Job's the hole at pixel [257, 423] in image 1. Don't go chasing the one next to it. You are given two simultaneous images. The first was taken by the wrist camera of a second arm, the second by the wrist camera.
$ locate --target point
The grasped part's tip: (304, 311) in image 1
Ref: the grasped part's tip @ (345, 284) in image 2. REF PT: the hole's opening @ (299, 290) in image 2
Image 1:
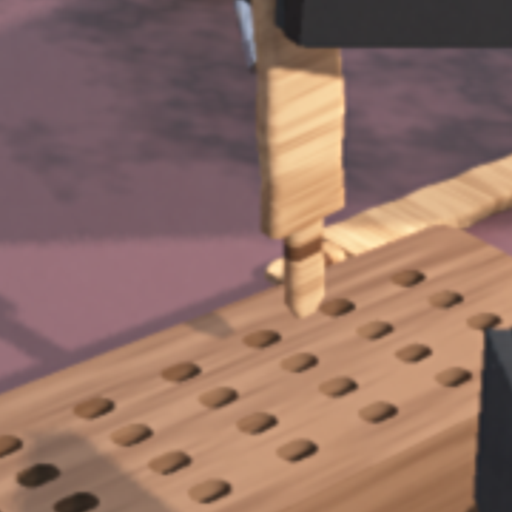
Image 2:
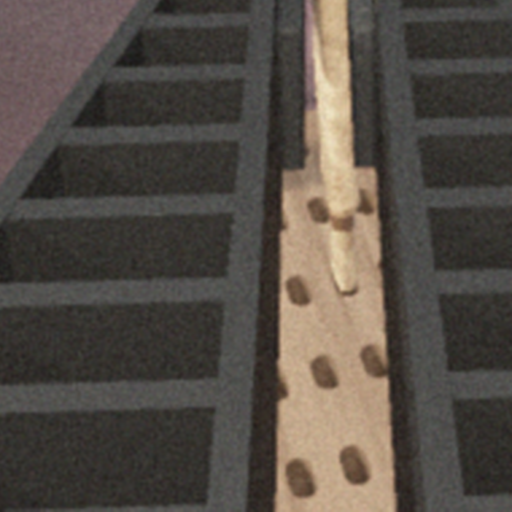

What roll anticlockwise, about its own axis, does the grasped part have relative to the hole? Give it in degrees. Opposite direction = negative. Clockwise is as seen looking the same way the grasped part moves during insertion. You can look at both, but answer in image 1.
-6

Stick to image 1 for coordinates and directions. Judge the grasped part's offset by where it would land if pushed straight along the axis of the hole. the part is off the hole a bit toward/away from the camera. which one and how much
away, 10.9 mm

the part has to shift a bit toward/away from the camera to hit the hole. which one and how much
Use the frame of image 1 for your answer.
toward, 10.9 mm

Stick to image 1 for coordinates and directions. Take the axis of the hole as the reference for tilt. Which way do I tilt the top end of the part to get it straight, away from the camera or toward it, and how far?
Away from the camera, 10 degrees

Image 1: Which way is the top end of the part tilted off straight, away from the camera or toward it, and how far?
Toward the camera, 10 degrees

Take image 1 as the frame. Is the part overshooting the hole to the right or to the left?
right
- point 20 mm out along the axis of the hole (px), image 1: (277, 288)
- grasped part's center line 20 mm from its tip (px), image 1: (301, 186)
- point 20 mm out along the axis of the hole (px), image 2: (298, 188)
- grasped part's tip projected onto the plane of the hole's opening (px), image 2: (345, 341)
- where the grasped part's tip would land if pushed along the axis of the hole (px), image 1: (293, 383)
